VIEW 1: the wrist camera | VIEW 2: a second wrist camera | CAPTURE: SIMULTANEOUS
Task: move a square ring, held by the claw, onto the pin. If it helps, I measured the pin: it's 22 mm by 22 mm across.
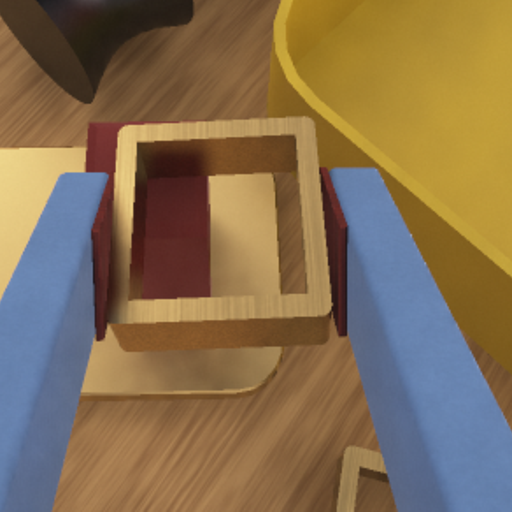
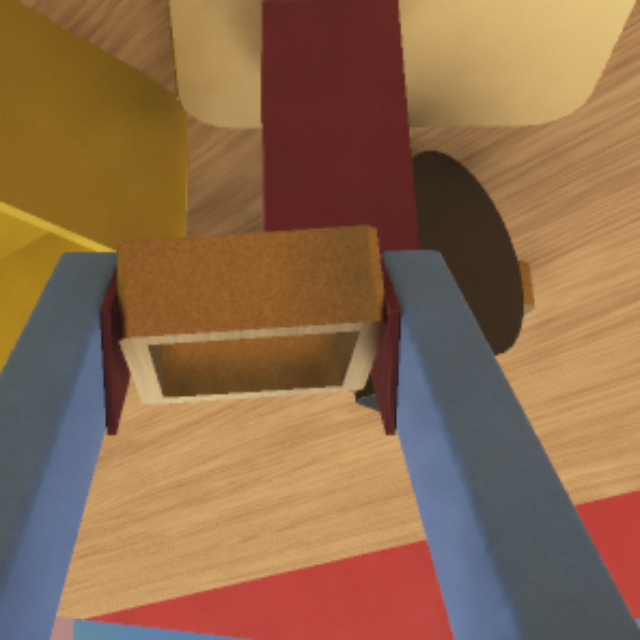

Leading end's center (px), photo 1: (222, 246)
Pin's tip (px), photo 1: (144, 173)
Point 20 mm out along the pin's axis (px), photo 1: (135, 123)
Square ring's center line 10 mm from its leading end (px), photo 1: (218, 220)
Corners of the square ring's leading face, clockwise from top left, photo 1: (130, 162), (313, 154), (331, 345), (118, 353)
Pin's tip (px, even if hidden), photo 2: (337, 300)
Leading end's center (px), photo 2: (246, 278)
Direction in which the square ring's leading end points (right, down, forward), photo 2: [-0.06, -0.93, 0.36]
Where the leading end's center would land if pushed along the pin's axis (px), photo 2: (246, 256)
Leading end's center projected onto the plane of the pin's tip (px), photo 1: (222, 253)

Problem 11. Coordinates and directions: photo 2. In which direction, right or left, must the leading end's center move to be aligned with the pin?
Right

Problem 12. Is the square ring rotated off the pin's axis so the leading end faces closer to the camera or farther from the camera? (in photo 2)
Closer

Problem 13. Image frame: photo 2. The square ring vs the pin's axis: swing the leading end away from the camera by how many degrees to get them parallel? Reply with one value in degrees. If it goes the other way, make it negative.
+6

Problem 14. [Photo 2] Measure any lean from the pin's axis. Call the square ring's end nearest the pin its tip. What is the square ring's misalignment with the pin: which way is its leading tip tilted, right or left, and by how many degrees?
Left, 4 degrees

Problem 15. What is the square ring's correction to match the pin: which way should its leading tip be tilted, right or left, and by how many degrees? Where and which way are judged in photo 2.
Right, 4 degrees

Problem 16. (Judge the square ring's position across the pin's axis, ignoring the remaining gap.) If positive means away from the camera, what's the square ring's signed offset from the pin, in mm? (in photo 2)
-15.0 mm

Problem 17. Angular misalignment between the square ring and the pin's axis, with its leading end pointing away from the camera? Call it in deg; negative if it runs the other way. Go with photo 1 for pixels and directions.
-6

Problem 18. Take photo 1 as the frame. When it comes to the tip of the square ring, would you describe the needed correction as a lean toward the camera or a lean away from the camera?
Away
